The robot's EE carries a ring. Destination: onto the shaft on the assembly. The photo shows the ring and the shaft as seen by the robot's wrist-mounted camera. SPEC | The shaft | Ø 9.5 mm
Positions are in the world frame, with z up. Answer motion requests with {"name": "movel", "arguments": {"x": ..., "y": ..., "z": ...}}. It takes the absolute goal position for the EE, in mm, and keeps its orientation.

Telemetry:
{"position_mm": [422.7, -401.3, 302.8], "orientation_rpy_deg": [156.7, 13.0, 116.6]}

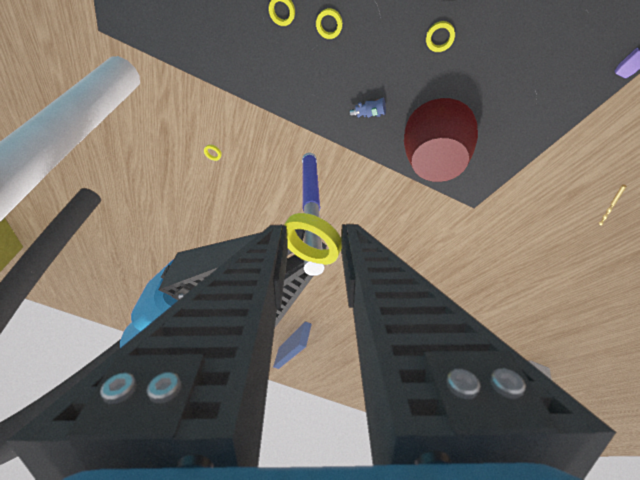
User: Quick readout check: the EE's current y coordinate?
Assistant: -401.3 mm
